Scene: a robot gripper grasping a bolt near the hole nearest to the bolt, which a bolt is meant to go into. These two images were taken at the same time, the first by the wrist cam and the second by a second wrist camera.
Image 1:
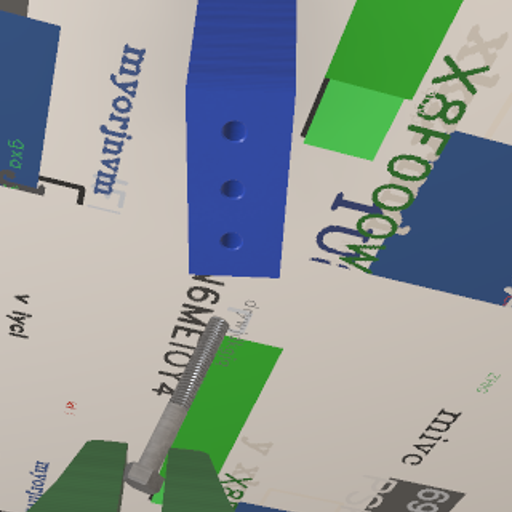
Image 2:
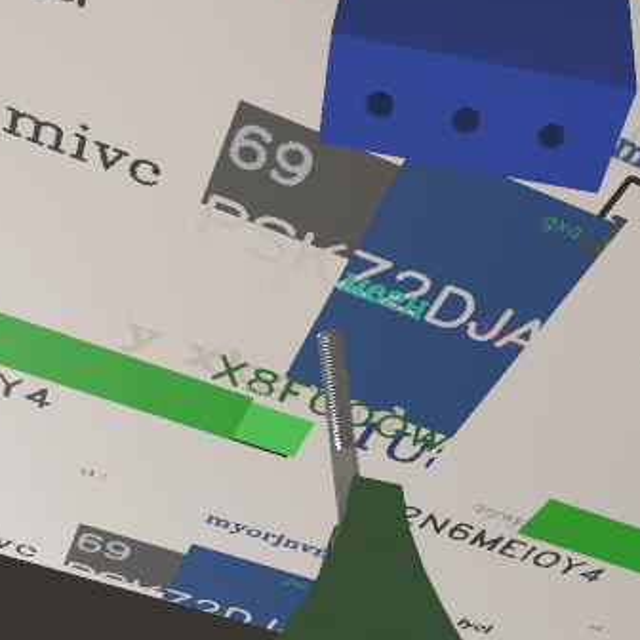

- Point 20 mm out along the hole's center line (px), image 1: x=228, y=210
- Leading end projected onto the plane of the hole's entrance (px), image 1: x=235, y=125
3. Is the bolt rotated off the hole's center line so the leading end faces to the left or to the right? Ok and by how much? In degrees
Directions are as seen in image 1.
Right, 20 deg
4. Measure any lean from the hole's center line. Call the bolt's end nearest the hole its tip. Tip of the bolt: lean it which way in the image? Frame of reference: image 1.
Left
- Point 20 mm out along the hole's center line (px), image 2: x=364, y=197
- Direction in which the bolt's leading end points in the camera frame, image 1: [0.42, -0.84, 0.33]
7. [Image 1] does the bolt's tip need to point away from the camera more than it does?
yes
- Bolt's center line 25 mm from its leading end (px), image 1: x=140, y=483
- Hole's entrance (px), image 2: x=379, y=105
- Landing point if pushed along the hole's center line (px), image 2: x=370, y=102
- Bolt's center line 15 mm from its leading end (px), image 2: x=344, y=462
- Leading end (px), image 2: x=329, y=334
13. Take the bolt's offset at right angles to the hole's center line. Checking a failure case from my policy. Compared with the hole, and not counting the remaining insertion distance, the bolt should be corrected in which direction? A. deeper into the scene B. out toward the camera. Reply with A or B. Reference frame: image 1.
A
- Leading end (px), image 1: x=220, y=321
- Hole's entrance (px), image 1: x=234, y=132
